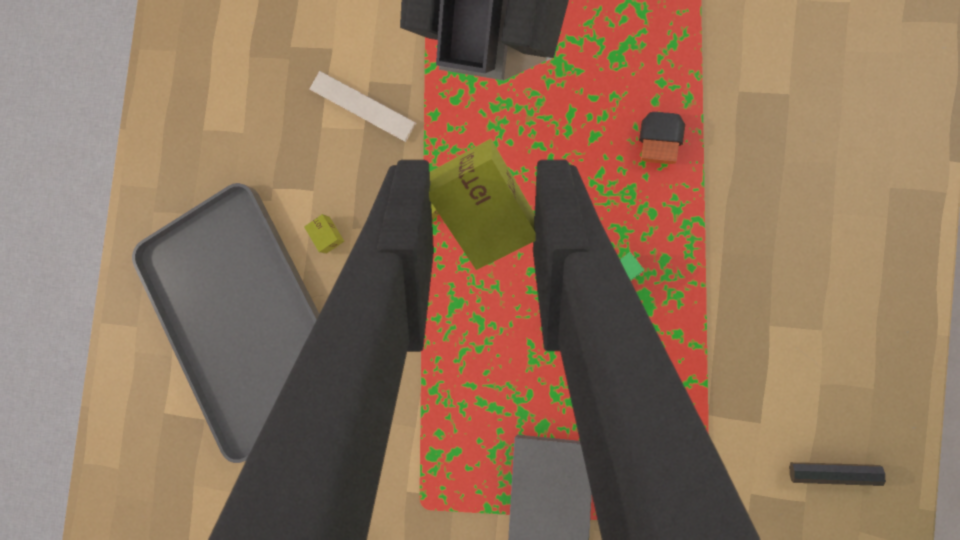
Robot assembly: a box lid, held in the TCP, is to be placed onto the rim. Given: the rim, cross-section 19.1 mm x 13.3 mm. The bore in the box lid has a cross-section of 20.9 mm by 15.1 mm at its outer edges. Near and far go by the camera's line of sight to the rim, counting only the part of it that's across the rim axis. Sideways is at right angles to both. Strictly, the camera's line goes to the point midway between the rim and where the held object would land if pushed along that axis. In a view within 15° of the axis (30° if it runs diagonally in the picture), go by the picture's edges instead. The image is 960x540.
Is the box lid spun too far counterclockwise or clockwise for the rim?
Counterclockwise
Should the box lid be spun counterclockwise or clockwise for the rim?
Clockwise
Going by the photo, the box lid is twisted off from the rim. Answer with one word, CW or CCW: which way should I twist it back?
CW
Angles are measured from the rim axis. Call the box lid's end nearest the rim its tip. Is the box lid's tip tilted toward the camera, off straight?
No.
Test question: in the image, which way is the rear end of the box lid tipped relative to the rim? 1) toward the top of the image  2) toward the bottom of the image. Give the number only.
2
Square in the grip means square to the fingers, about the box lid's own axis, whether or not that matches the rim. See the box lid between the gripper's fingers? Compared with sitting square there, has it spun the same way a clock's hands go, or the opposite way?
It has spun the opposite way to a clock's hands, by 30°.
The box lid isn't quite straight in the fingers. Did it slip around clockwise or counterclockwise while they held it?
It slipped around counterclockwise, 30 degrees.
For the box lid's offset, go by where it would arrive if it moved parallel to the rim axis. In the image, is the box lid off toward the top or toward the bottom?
Bottom
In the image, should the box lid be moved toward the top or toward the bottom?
Top
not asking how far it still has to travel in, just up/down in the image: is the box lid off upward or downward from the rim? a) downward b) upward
a
